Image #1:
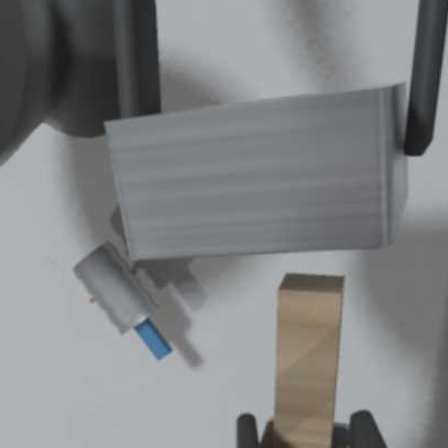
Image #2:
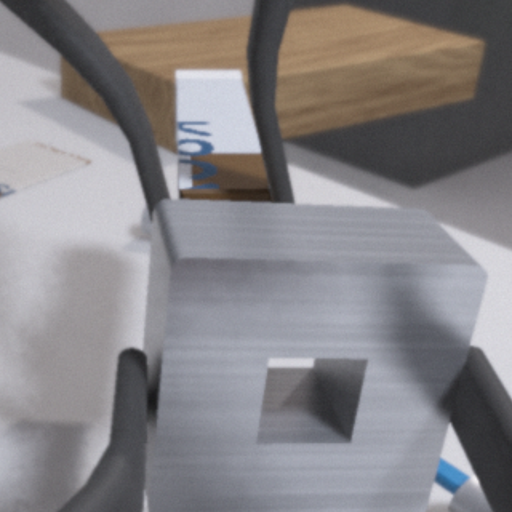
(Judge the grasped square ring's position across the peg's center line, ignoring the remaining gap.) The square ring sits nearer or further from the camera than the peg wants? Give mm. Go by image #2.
Nearer, 1.5 mm.
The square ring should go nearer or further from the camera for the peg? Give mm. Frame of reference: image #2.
Further, 1.5 mm.
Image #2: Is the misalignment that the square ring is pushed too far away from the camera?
No
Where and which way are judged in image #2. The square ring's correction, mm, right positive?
-5.0 mm
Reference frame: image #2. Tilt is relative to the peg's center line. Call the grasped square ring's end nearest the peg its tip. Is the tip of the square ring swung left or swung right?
It's swung left.
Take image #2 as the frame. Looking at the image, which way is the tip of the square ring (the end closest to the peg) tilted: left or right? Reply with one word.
left
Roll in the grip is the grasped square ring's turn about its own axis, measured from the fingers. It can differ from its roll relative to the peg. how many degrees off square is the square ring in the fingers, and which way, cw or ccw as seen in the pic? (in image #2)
5° cw
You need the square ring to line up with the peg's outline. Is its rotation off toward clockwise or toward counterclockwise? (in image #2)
It's off toward clockwise.
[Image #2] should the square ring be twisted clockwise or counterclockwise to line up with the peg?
counterclockwise
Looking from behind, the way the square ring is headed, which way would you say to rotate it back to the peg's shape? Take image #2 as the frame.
Counterclockwise.
